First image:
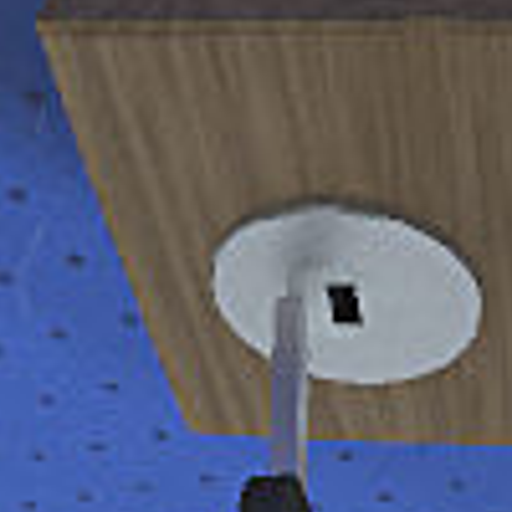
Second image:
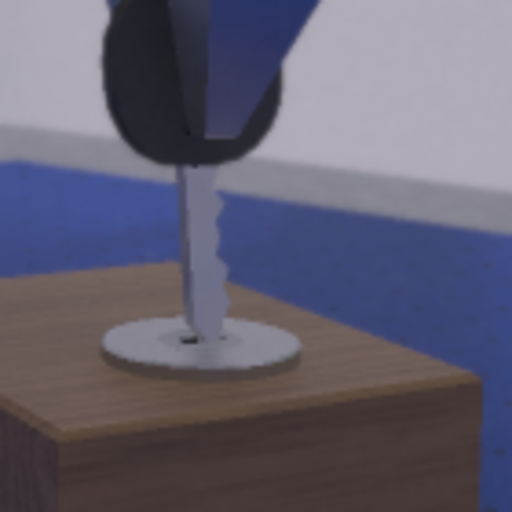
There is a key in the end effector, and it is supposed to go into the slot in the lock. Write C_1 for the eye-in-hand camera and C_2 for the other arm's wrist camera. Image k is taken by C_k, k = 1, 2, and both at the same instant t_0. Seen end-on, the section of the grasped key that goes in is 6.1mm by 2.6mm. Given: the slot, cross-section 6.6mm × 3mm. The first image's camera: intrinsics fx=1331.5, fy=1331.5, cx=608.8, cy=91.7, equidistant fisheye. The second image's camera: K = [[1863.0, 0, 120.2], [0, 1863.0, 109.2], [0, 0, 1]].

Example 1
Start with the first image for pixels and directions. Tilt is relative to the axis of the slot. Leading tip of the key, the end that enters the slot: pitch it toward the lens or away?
Toward the lens
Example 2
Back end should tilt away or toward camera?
away
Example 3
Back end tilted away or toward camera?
toward
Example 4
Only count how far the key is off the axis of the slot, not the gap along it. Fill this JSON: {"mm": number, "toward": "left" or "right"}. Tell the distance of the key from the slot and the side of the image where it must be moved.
{"mm": 5.2, "toward": "right"}
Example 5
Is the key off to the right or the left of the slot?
It's off to the left.
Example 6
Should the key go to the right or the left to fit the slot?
It should go to the right.
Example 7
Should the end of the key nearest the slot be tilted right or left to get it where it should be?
right
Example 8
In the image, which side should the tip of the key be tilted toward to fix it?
Right
